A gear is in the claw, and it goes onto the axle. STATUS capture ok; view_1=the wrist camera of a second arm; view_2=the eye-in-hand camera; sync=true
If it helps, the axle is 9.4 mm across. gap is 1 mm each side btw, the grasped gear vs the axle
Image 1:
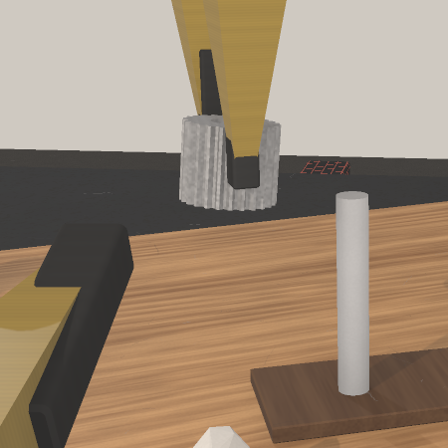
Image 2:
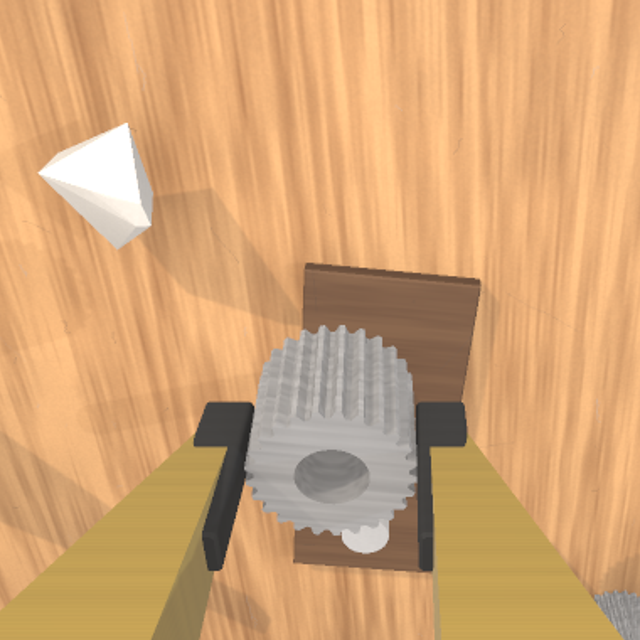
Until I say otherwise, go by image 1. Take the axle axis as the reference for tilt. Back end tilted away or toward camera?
away

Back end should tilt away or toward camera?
toward

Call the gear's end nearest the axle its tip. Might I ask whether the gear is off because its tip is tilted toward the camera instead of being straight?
Yes

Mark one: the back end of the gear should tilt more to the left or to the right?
left

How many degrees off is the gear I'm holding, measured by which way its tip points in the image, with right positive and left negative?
-5°

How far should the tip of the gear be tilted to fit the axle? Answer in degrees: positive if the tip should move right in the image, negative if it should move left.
+5°

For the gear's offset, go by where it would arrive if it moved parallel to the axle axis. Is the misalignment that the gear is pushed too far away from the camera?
No

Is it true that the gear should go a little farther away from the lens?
Yes

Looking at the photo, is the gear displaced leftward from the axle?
Yes
